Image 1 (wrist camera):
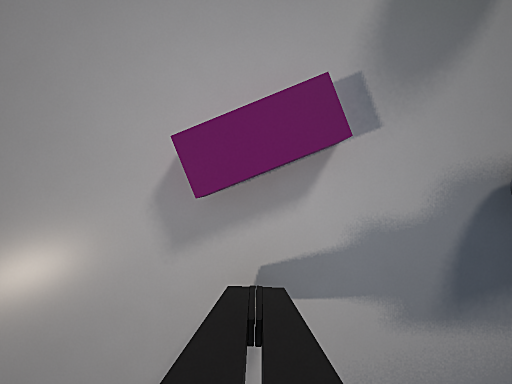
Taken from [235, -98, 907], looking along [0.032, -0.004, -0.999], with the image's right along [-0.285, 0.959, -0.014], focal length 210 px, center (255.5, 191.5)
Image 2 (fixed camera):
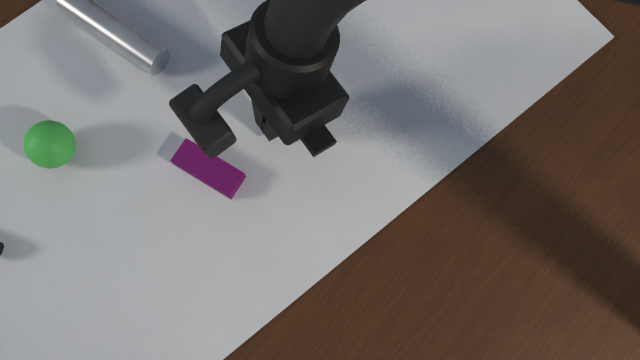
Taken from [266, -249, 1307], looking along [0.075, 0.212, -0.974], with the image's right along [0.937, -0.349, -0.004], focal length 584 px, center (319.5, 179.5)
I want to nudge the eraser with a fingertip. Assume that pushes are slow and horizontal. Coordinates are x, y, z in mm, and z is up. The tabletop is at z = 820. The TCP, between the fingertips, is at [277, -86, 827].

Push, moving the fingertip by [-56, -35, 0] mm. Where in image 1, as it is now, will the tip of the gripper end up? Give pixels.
[208, 133]

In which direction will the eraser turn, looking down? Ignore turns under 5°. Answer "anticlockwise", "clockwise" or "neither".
clockwise
